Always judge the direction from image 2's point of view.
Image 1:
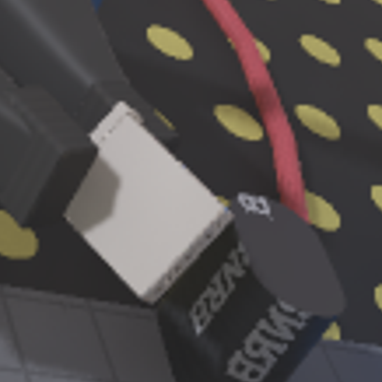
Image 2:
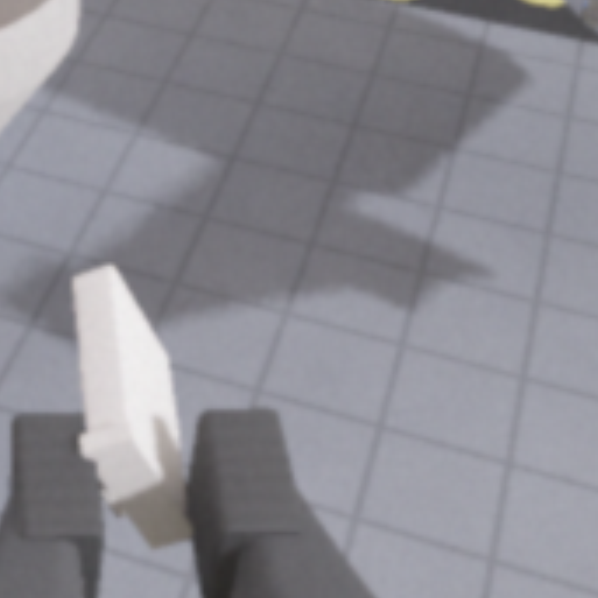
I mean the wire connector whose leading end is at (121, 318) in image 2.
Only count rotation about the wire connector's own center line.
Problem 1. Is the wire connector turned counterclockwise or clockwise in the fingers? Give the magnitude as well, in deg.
Counterclockwise, 26 deg
